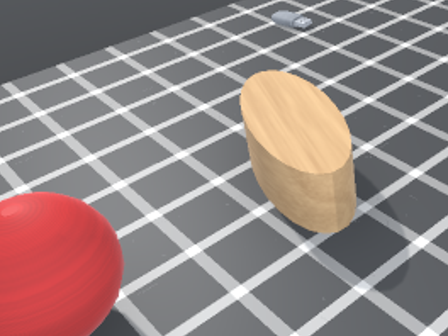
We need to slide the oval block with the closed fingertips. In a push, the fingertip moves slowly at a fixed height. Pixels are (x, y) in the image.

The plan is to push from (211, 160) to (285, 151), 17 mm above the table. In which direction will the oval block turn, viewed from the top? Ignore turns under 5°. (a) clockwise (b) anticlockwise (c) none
c

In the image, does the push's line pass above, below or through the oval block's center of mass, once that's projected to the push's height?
Through it

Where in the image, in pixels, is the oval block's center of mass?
(296, 143)

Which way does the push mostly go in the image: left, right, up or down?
right
